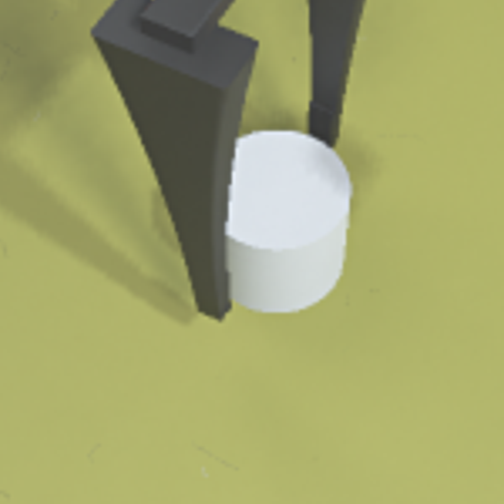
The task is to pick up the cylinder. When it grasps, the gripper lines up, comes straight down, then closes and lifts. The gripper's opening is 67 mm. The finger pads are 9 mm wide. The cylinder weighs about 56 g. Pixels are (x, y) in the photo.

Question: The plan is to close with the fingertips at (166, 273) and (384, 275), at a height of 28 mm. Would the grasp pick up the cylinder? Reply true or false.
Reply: false
